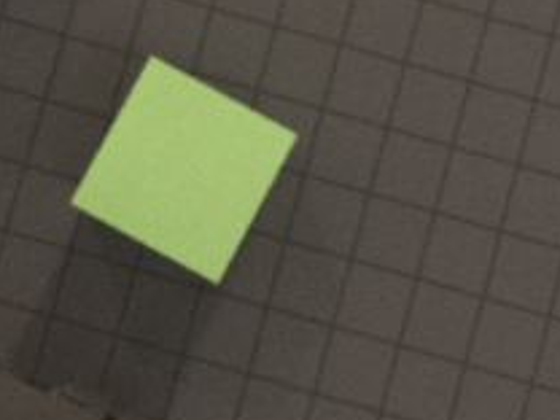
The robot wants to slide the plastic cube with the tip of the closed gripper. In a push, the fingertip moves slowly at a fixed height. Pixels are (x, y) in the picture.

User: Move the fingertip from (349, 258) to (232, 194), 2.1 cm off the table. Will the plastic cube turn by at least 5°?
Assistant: No
